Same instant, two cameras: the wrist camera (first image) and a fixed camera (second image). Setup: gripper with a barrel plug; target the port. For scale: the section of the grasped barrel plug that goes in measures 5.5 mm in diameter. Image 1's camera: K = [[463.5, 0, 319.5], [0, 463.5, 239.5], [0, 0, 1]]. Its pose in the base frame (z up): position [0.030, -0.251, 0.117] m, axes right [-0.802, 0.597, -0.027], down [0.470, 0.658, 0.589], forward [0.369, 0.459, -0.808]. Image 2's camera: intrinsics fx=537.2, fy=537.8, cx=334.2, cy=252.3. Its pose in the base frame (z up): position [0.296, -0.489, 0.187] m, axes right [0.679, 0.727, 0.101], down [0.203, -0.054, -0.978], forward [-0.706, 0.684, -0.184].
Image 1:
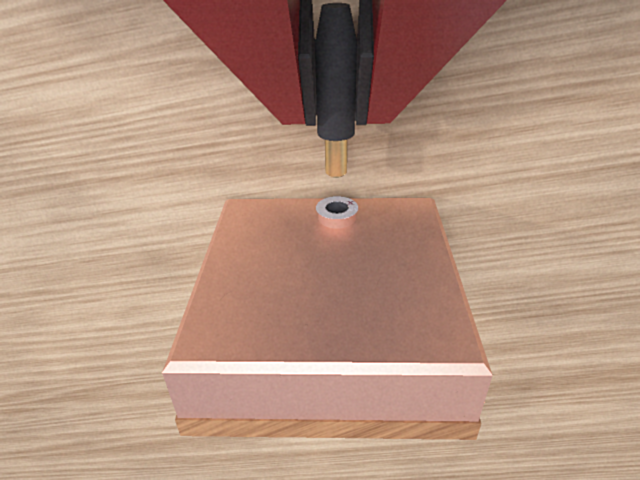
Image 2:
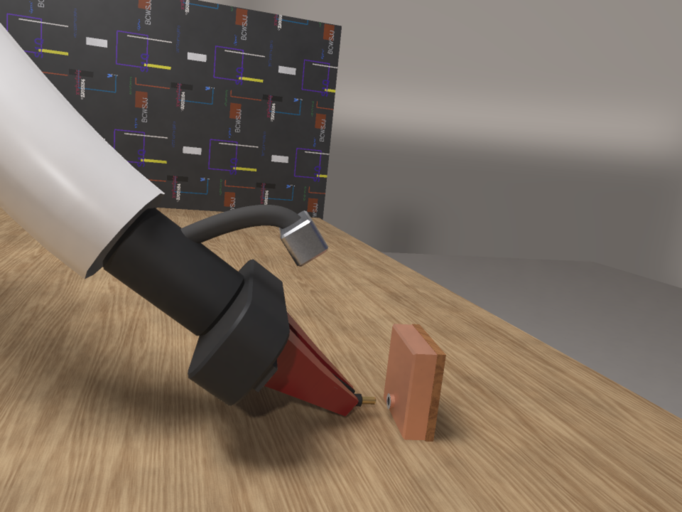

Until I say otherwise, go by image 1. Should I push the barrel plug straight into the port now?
Yes. It's lined up and straight, so push it straight in.
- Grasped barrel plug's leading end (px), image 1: (336, 174)
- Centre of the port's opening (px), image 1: (337, 207)
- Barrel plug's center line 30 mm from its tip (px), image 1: (335, 49)
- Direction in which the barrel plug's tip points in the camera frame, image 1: [0.02, 0.81, 0.59]
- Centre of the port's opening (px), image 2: (388, 401)
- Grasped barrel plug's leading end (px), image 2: (375, 400)
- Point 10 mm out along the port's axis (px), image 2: (375, 400)
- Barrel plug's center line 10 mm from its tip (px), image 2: (362, 400)
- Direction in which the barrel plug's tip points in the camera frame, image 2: [0.99, 0.07, 0.15]
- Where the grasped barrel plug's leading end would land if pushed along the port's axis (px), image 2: (388, 401)
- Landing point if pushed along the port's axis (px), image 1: (336, 207)
